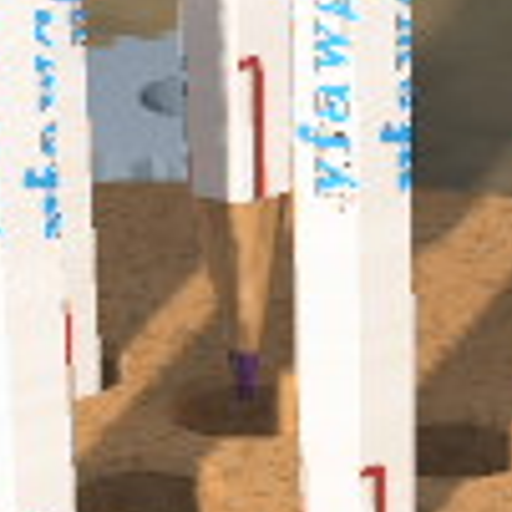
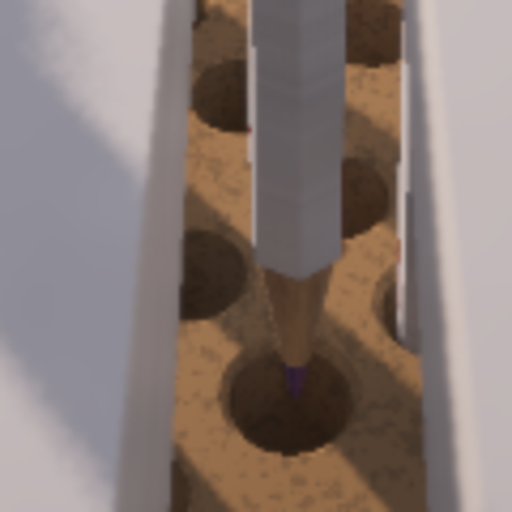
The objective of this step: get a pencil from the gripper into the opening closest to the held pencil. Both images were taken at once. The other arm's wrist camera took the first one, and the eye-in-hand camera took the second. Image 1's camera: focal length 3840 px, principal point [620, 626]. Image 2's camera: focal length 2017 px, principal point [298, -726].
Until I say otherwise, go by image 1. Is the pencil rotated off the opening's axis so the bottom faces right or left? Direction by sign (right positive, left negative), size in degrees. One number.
0
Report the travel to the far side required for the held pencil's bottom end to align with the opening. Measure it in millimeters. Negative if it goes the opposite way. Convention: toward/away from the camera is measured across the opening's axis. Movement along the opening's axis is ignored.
-0.4
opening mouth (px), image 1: [248, 403]
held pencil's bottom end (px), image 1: [245, 399]
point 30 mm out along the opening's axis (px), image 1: [237, 4]
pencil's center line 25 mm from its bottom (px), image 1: [235, 70]
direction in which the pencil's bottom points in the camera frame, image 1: [-0.02, 0.89, 0.46]
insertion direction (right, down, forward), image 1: [-0.02, 0.89, 0.46]
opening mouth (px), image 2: [290, 393]
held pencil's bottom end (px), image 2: [295, 392]
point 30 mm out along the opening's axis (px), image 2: [289, 113]
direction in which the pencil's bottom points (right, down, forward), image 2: [0.00, 0.94, 0.34]
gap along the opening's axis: 0.2 mm
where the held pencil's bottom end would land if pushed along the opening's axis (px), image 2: [295, 393]
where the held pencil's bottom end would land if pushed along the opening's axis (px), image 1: [245, 401]
